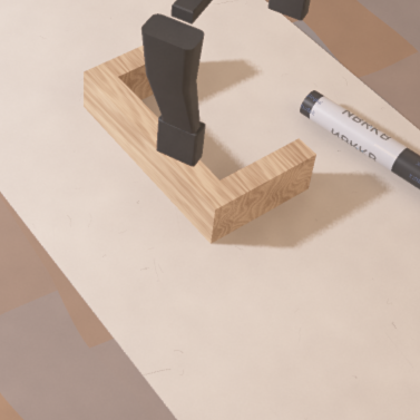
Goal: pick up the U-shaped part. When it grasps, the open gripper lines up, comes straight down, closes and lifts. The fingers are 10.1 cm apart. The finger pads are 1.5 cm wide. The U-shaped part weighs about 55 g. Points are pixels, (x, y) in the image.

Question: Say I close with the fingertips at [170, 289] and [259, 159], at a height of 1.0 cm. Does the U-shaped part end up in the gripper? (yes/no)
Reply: yes
